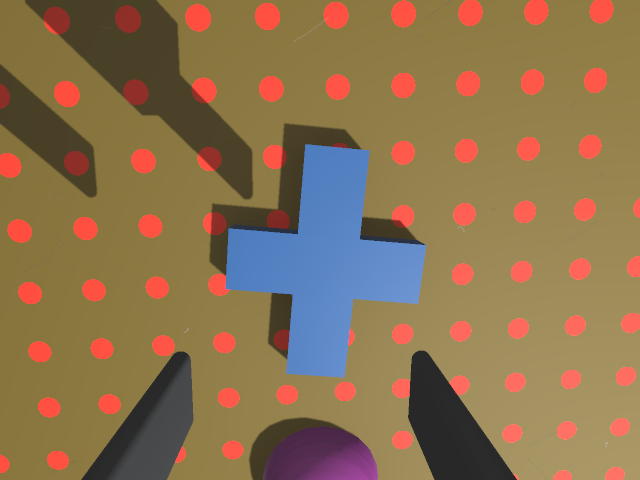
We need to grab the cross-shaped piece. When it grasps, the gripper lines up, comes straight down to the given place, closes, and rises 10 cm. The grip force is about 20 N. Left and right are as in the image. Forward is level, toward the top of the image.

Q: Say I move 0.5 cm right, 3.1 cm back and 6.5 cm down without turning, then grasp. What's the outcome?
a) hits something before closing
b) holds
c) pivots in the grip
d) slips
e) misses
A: e
